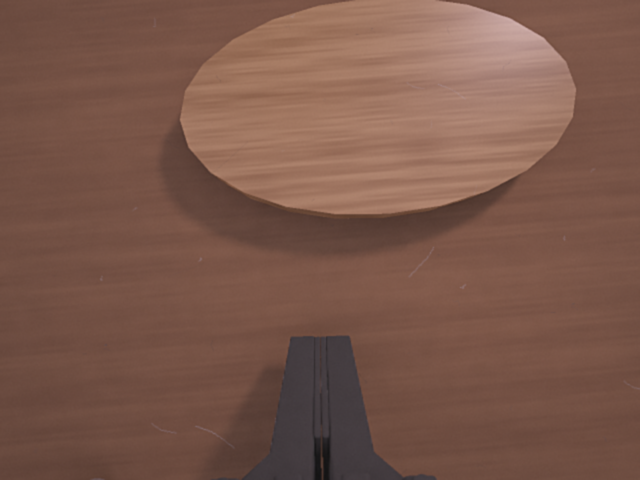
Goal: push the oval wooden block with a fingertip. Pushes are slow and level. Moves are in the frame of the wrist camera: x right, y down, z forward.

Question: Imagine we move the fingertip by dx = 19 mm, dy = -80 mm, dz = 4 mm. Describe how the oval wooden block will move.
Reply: It slides along with almost no turn.
